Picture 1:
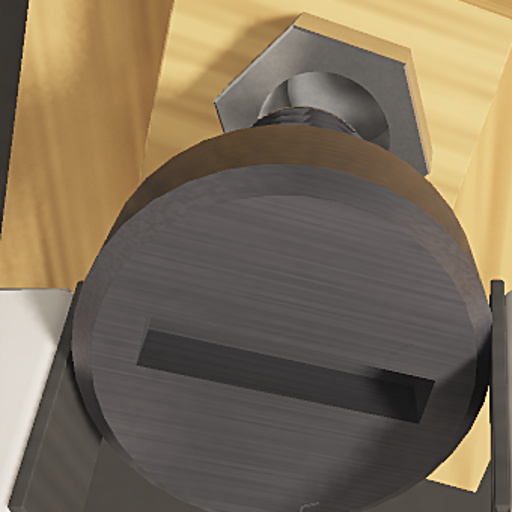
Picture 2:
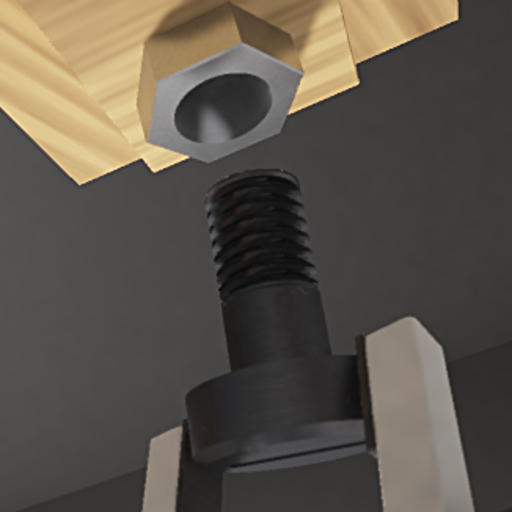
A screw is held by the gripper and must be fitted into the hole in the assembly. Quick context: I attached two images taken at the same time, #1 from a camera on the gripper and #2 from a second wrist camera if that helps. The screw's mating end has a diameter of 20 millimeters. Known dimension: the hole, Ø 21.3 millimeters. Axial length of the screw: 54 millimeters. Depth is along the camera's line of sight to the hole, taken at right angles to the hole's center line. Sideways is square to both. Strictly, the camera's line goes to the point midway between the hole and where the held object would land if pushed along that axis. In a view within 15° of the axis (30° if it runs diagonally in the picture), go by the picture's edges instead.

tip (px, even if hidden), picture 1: x=303, y=172
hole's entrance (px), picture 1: x=323, y=138
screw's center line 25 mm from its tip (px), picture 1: x=298, y=243
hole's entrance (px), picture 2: x=223, y=110
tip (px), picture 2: x=252, y=191
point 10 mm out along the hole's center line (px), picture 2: x=235, y=149
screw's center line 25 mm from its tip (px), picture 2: x=271, y=307
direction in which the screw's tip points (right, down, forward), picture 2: [-0.14, -0.96, 0.25]
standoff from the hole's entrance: 0.0199 m
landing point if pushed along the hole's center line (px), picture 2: x=227, y=112
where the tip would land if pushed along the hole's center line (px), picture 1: x=322, y=129
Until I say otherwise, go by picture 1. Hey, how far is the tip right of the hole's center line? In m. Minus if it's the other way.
-0.0007
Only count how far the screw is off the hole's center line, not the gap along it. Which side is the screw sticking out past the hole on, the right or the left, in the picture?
left
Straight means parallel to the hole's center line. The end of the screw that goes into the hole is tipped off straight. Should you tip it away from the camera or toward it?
toward
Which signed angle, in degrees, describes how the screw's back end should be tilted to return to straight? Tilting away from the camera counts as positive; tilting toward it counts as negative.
+3.8°
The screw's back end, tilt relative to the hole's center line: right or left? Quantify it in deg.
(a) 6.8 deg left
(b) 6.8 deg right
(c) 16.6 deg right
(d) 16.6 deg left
b
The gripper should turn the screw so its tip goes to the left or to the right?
So the tip goes to the right.
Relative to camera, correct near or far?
Far
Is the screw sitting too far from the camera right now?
No
